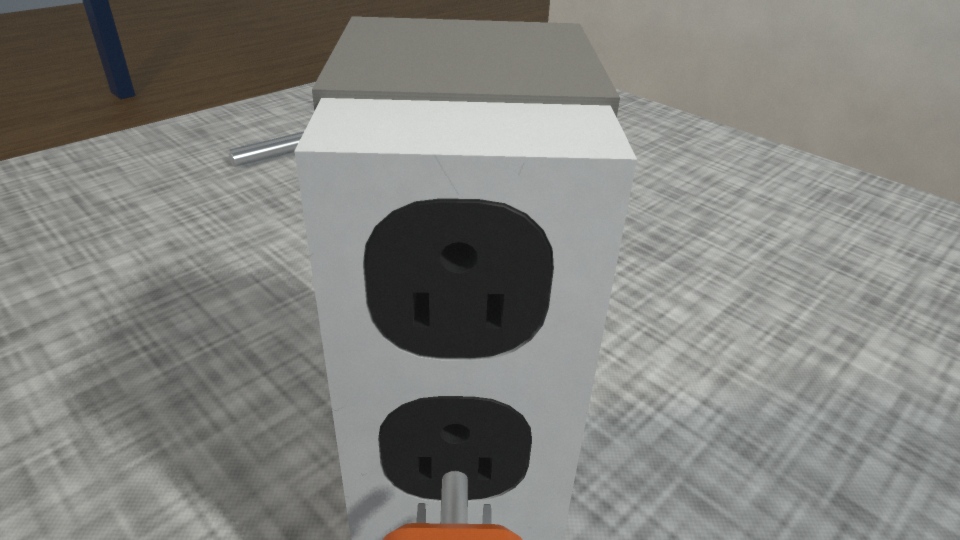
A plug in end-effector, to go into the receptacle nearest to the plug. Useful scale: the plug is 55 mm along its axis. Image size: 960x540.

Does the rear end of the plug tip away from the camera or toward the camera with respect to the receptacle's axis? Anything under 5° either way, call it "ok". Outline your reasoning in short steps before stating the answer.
If it were straight, the plug would be seen about 55° from end-on
It's seen about 55° from end-on
Its rear end leans 55 - 55 = 0°
So: ok
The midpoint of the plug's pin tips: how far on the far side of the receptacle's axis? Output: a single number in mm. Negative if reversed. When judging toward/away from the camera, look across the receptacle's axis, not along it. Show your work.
Tip at (454, 496), receptacle at (455, 452)
Gap along the axis ≈ 10.7 mm
Pushed straight in, it lands at (455, 451)
Its miss has a component of 1.8 px toward the camera
Scale that way ≈ 3.14 px/mm
Offset = 1.8 / 3.14 = 0.6 mm
So: -0.6
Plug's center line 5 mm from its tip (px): (454, 519)
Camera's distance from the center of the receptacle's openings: 13.7 cm
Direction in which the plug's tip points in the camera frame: [-0.01, -0.59, 0.81]
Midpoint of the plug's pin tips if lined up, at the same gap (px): (454, 497)
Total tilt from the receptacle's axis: 1°
